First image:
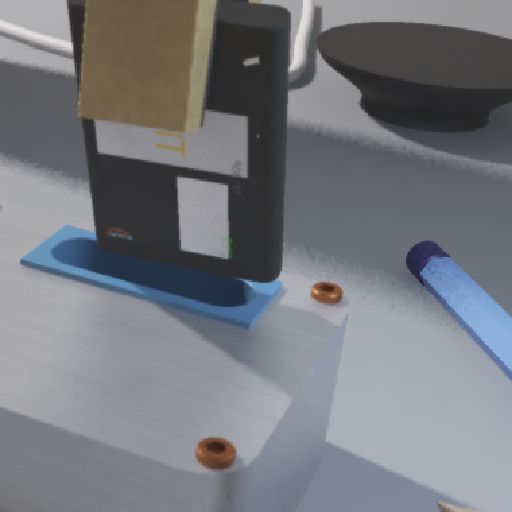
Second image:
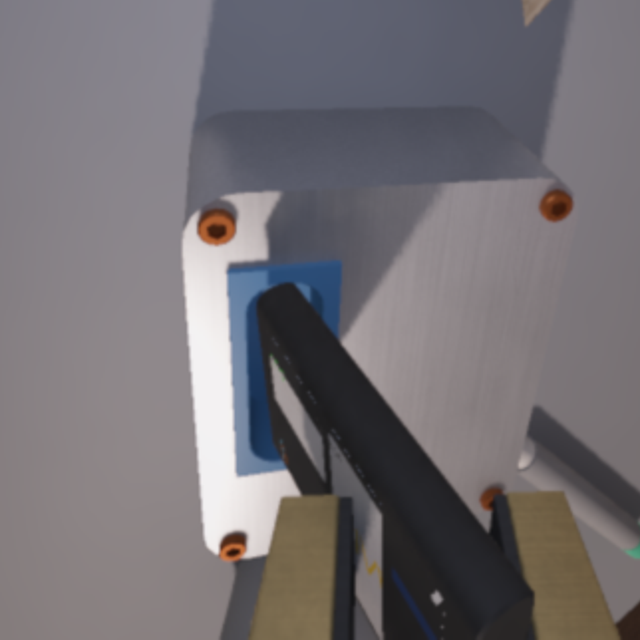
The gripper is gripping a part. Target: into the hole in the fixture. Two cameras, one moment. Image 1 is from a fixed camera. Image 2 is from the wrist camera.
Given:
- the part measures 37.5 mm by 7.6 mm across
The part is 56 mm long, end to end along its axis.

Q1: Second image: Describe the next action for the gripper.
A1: Tilt the part's tail end 17.9 degrees left, pivoting on its leading end. Twist it 4.9 degrees clockwise, as seen from its tail end. Move the part 7.3 mm to the far side. Then slide it straight in.
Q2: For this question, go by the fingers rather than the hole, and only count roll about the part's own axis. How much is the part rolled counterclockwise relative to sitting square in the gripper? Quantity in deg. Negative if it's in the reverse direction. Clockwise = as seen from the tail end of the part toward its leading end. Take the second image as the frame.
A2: +0.1
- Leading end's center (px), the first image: [187, 255]
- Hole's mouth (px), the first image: [150, 270]
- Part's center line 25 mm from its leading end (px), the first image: [182, 154]
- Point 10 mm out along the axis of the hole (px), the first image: [154, 225]
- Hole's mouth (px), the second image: [285, 379]
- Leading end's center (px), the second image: [284, 369]
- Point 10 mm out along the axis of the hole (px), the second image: [291, 421]
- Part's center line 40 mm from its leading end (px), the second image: [414, 574]
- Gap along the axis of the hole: 5.1 mm
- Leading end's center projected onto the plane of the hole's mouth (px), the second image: [281, 349]
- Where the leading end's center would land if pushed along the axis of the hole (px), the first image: [184, 278]
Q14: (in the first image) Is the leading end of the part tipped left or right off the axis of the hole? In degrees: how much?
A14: Right, 6.3 degrees
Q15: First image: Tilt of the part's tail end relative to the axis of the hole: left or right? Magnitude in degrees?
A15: Left, 6.3 degrees
